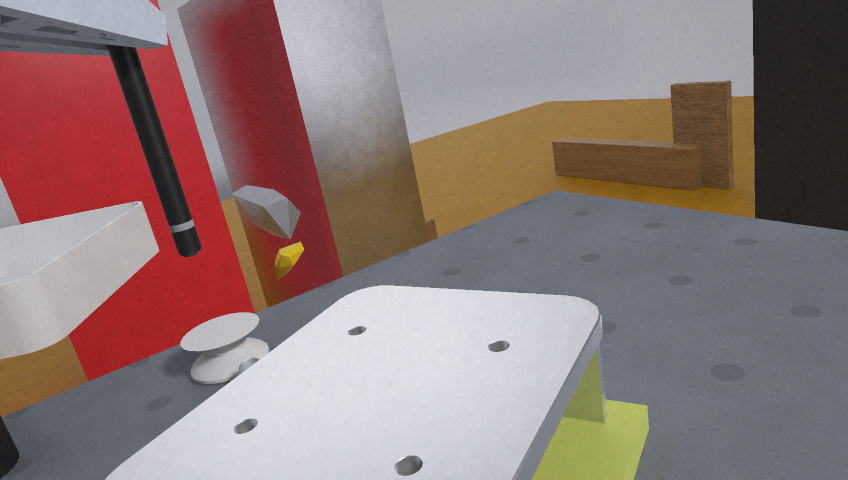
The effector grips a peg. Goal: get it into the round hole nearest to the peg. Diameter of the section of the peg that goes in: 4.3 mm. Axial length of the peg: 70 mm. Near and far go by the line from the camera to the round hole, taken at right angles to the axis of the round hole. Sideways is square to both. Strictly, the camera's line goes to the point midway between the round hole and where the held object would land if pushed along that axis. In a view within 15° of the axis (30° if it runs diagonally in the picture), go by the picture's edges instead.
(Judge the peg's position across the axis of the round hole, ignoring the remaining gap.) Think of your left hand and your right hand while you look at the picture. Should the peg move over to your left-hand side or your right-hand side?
It should move over to the left-hand side.
